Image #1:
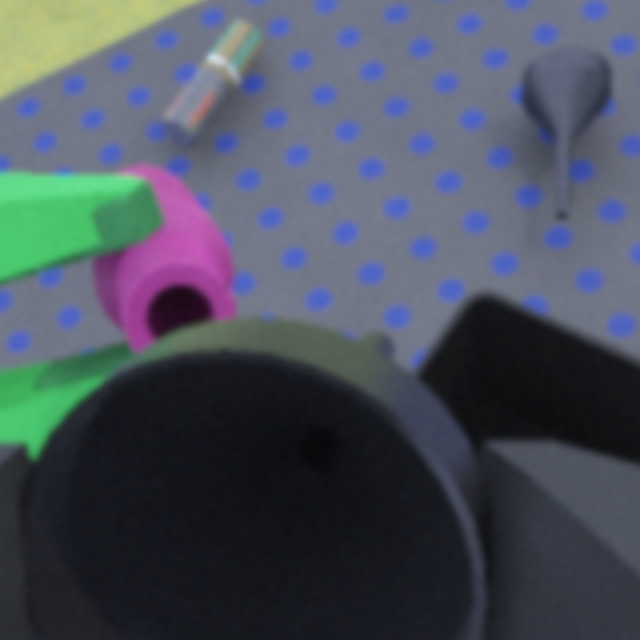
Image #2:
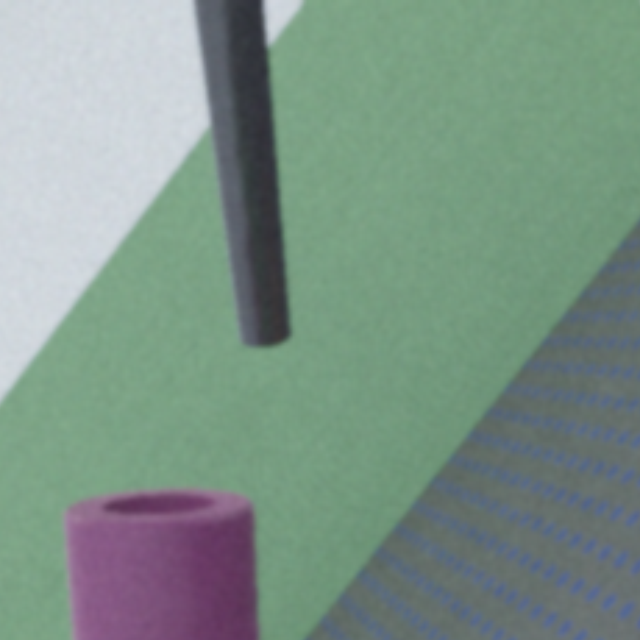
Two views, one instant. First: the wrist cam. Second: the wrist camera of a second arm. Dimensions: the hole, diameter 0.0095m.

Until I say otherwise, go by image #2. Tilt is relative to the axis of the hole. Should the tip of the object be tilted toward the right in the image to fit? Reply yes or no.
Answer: no
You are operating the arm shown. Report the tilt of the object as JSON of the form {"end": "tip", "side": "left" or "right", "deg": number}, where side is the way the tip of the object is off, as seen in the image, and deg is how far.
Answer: {"end": "tip", "side": "right", "deg": 5}
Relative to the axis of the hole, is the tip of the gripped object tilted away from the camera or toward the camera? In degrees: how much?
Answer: 21° away
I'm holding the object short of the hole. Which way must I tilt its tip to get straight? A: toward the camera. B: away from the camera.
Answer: A
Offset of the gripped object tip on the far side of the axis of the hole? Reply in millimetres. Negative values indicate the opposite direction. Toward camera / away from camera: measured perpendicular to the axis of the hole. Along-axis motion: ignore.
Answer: 22.8
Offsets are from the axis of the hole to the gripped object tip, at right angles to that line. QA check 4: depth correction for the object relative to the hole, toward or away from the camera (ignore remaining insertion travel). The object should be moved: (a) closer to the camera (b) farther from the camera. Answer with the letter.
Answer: a
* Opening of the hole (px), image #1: (180, 318)
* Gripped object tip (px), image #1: (375, 350)
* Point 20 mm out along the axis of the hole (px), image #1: (193, 352)
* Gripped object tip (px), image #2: (265, 336)
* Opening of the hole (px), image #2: (159, 504)
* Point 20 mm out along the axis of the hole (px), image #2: (144, 251)
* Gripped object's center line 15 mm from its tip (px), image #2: (248, 180)
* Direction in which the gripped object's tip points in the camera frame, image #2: [0.09, 0.78, 0.62]
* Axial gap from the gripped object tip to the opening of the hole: 11.7 mm
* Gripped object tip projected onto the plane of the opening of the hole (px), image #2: (269, 458)
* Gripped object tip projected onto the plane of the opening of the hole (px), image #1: (357, 330)
